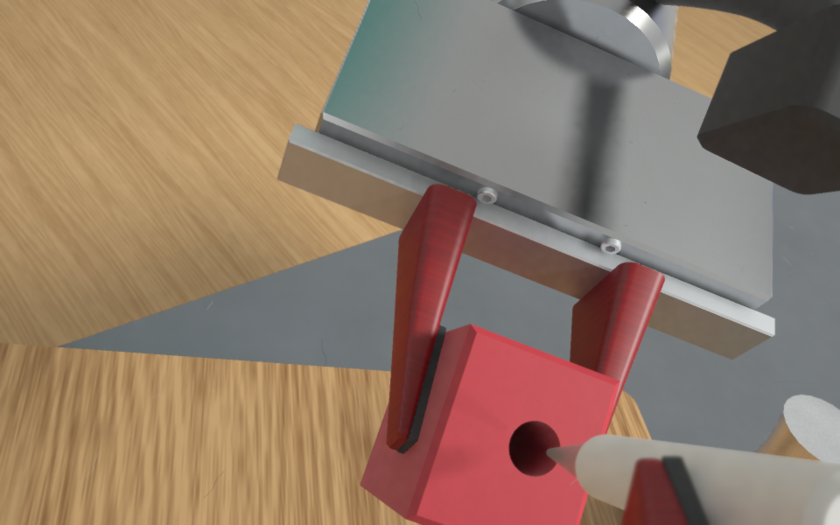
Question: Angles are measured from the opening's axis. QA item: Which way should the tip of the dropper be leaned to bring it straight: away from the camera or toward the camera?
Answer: The tip should be leaned 8° toward the camera.

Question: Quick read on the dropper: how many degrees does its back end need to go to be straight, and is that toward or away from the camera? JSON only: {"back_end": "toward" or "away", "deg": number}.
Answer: {"back_end": "away", "deg": 8}
